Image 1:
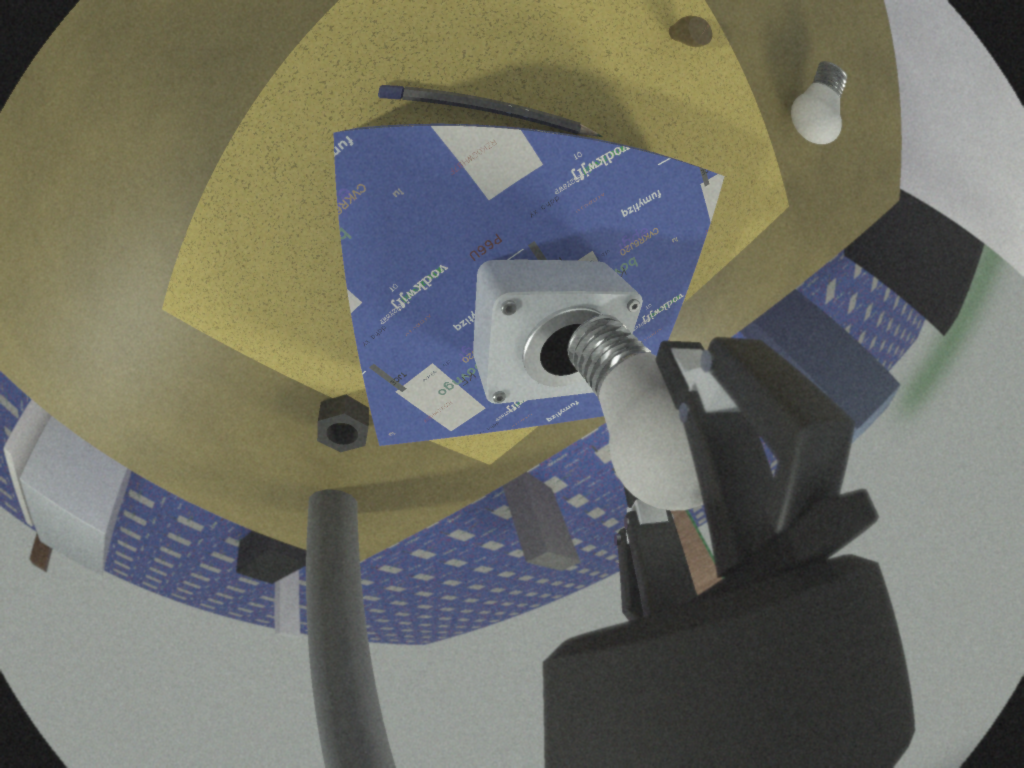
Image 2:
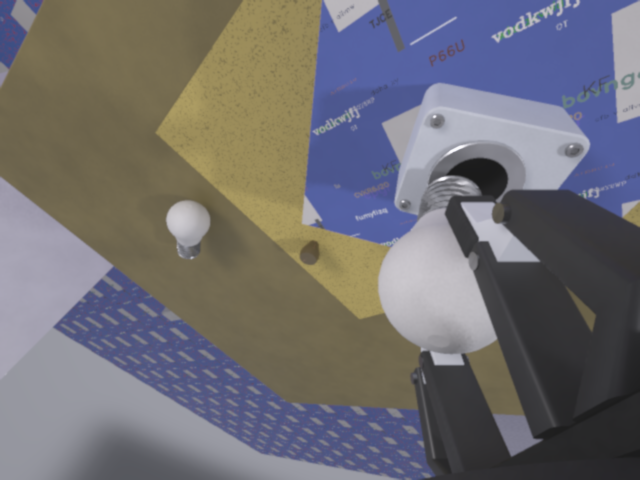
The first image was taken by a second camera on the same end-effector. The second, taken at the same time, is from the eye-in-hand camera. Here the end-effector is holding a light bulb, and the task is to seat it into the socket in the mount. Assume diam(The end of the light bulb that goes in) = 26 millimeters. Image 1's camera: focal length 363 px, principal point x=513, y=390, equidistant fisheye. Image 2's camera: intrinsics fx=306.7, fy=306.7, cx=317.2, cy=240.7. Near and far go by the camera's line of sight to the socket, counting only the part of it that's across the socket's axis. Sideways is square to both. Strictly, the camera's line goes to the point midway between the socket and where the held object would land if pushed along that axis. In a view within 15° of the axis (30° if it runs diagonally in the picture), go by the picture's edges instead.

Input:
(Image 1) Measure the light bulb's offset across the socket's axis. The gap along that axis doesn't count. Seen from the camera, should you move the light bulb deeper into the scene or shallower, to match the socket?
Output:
Deeper
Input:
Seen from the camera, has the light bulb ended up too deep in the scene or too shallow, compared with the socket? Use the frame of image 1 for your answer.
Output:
Too shallow
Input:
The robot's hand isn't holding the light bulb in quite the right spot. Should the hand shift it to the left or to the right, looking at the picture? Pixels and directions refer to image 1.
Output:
It should shift it to the left.
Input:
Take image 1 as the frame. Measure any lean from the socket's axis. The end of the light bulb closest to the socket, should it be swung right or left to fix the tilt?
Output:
It should be swung right.
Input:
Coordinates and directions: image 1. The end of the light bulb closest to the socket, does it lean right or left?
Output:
It leans left.
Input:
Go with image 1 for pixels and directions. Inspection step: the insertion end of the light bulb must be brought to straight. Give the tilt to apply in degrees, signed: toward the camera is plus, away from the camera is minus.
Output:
-3°
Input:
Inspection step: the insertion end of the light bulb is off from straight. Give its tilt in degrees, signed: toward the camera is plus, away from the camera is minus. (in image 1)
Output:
3°
